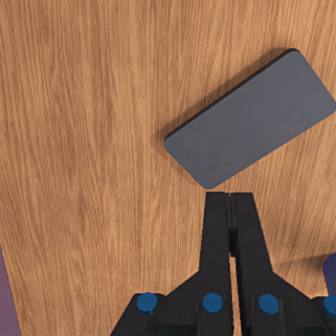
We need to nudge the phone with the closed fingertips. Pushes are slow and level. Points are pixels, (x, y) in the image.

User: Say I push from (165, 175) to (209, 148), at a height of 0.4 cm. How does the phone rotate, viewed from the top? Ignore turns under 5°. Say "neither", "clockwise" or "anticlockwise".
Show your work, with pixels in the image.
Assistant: In the image, it goes mostly right.
The center of mass is at (247, 124).
The push's line passes through the center of mass.
Pushing right, through the center of mass, slides it with almost no turn.
Answer: neither
